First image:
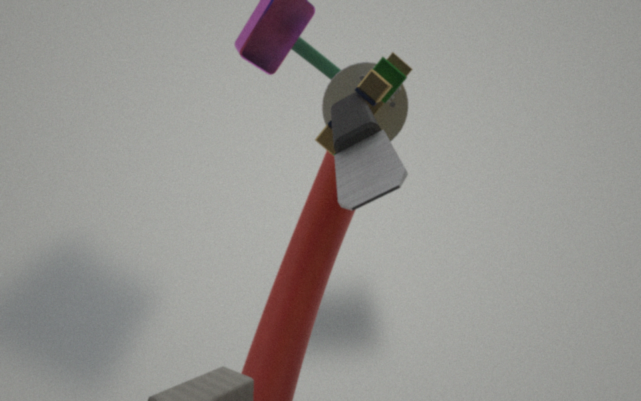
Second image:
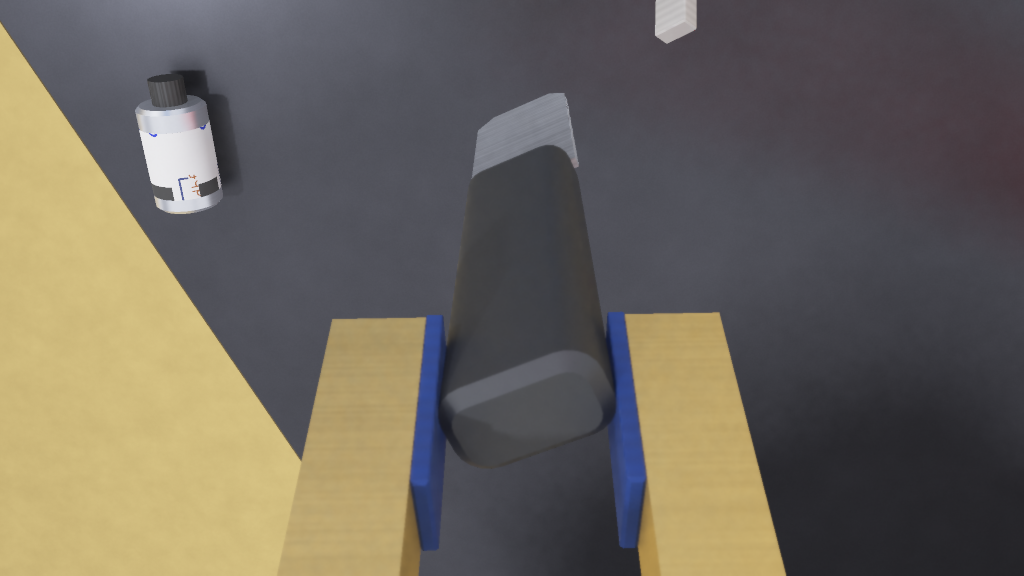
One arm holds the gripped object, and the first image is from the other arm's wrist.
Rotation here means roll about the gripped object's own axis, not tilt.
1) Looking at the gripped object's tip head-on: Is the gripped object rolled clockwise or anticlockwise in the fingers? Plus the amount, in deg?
Clockwise, 23°
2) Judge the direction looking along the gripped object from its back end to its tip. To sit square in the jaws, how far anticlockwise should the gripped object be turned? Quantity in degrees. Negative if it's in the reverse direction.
-23
